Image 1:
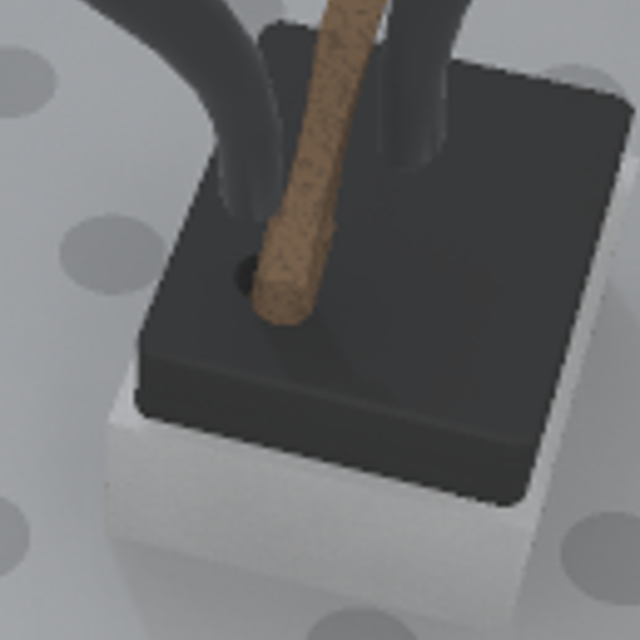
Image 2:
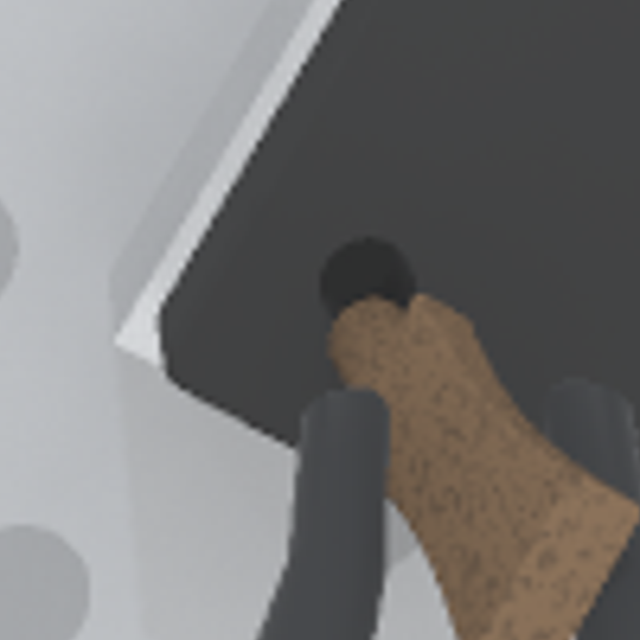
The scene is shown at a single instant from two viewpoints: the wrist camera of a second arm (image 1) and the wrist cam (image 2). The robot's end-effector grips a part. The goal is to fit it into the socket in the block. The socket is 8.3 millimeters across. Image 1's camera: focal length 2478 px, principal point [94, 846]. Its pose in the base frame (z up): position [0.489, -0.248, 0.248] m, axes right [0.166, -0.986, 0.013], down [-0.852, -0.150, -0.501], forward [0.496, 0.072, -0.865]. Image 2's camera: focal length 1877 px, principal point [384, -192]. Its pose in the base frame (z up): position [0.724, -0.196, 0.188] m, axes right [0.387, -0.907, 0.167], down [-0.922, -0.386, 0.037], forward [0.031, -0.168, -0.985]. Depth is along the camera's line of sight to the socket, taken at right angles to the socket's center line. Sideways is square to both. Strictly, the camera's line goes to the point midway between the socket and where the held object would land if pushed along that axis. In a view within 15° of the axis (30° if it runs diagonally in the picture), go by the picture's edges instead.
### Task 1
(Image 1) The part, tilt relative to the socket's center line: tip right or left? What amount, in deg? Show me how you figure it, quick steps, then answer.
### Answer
Tip at [281, 302]
30 mm back along its center line: [331, 108]
If it were straight, that would be at [304, 105]
The difference has a component of 27.4 px right
At about 9.59 px/mm, that's 27.4 / 9.59 = 2.9 mm
Its back end leans asin(2.9 / 30) = 6° that way, so its tip points left
=> 6° left
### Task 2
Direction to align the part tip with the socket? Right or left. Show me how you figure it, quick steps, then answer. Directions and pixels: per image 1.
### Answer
Tip at [281, 302], socket at [269, 278]
Gap along the axis ≈ 0.5 mm
Pushed straight in, it lands at [281, 305]
Its miss has a component of 14.7 px right
Scale that way ≈ 8.66 px/mm
Offset = 14.7 / 8.66 = 1.7 mm
=> left
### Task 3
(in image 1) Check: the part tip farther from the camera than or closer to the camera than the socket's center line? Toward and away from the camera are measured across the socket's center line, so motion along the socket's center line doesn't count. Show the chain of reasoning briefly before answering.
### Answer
Image 1: tip at [281, 302], socket at [269, 278]
Image 2: tip at [370, 339], socket at [367, 286]
Let g be the gap along the axis, d the offset away from image 1's camera, and s the offset to the right in image 1
s ≈ 1.7 mm
In image 1 it looks -2.6 mm out along the axis: 0.69 g + 0.73 d = -2.6
In image 2 it looks 3.9 mm out along the axis: 0.32 g - 0.63 d + 0.71 s = 3.9
Solving: g = 0.5 mm, d = -4.0 mm
=> closer
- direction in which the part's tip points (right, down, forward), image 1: [-0.11, 0.49, 0.86]
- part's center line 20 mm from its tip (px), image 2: [437, 430]
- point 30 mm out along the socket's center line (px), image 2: [435, 411]
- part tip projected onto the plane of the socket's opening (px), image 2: [369, 337]
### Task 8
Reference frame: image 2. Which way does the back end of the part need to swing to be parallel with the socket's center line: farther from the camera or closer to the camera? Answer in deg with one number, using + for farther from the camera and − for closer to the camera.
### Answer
-4
